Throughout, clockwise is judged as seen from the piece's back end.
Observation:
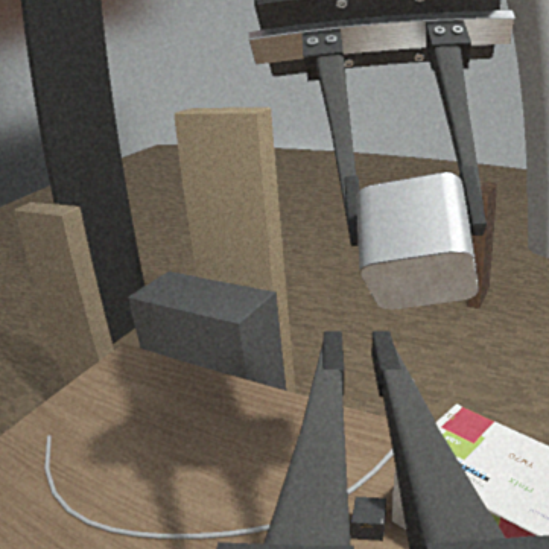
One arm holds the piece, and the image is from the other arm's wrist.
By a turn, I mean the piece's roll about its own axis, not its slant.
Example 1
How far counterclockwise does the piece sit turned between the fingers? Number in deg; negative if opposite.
-12
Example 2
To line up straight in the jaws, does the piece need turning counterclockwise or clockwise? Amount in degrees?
Counterclockwise, 12°
